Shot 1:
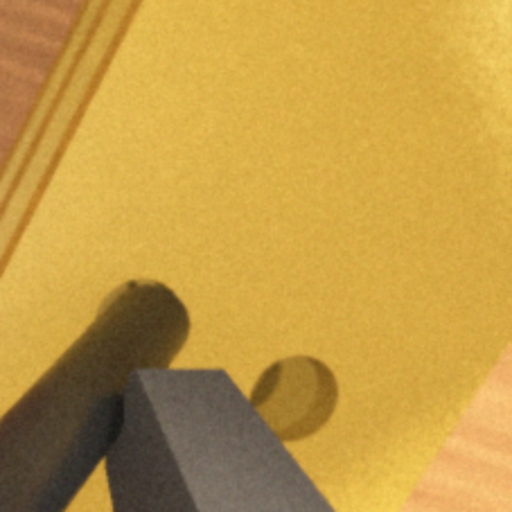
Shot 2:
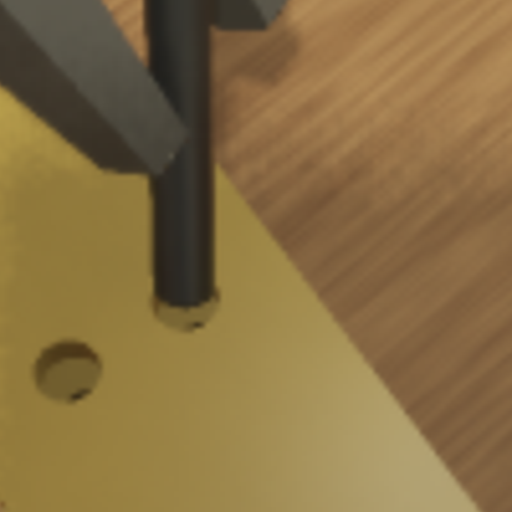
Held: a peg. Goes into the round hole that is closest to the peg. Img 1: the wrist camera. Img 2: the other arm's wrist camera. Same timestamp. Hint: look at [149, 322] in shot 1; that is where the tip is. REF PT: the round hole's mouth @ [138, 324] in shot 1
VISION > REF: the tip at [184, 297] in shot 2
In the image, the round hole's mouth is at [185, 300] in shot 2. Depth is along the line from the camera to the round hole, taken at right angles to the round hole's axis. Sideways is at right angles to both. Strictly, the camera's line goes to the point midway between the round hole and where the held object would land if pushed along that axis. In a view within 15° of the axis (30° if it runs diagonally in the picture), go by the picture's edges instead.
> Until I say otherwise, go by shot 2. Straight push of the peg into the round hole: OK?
No. Swing the peg's tail end 14.9 degrees to the left and 29.5 degrees nearer to the camera, pivoting on its tip. Shift the peg 0.7 mm further from the camera. Then guide it straight in.
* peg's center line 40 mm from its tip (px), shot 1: [14, 484]
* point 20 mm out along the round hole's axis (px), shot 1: [209, 357]
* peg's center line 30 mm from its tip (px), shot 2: [179, 80]
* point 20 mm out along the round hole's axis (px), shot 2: [159, 217]
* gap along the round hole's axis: 2.0 mm
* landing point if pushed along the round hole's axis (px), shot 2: [186, 304]
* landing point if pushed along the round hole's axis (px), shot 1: [143, 319]
